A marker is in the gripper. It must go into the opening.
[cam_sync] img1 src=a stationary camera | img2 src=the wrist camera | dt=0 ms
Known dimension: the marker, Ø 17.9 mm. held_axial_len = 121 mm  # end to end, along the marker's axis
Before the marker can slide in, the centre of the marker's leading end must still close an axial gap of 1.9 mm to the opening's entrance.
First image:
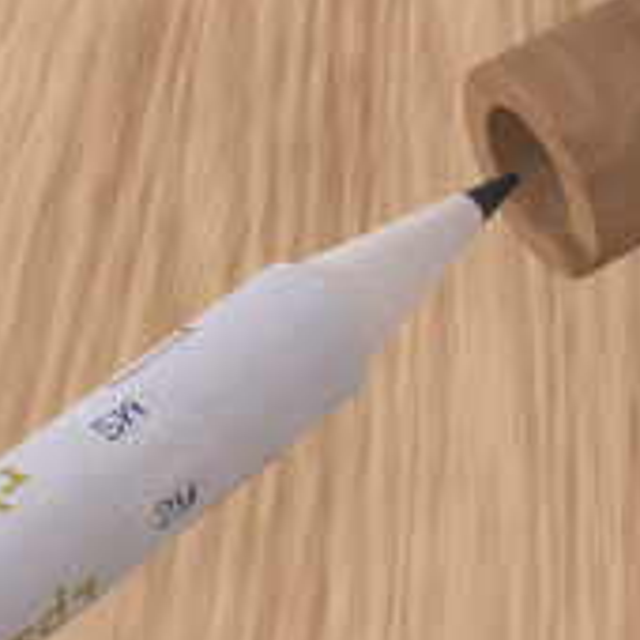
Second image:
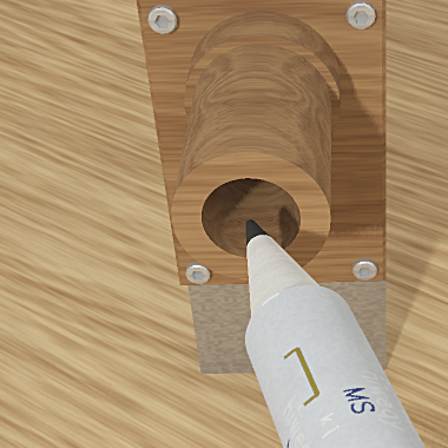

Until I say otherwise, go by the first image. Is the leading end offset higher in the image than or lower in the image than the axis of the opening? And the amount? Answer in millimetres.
0 mm
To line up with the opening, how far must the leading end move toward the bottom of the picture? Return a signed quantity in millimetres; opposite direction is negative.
0
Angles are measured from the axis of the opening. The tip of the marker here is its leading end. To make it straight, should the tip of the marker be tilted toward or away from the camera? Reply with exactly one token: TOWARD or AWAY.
TOWARD
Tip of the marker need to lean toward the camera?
Yes
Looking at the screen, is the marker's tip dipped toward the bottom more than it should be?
No
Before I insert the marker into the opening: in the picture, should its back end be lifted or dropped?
Lifted
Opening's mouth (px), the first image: (527, 172)
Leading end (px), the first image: (514, 177)
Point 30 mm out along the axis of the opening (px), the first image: (322, 280)
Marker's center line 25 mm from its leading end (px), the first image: (380, 278)
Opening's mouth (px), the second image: (251, 219)
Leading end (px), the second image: (250, 223)
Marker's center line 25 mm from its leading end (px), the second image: (282, 294)
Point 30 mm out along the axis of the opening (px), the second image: (240, 325)
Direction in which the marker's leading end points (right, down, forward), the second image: [-0.29, -0.50, 0.81]
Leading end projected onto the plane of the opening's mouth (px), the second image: (250, 217)
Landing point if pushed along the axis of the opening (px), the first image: (526, 170)
